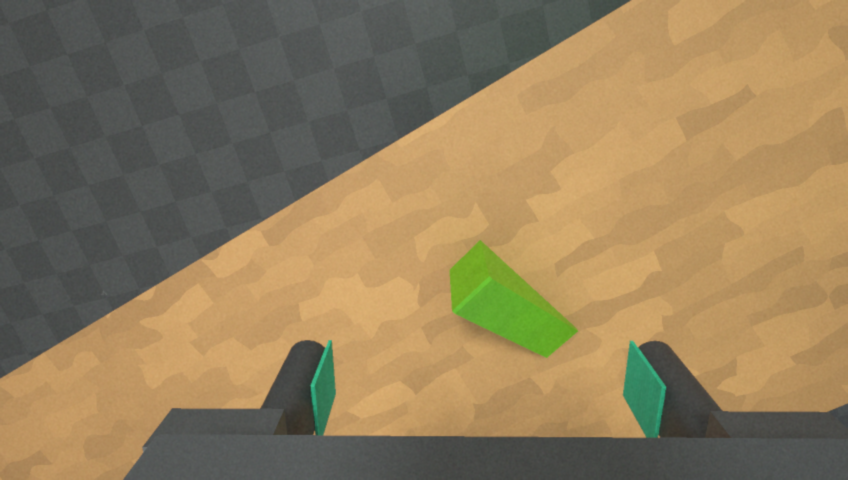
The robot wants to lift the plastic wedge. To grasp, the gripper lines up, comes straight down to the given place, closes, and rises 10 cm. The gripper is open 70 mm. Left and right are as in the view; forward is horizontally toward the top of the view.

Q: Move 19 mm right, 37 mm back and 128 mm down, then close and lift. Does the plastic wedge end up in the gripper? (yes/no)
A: yes
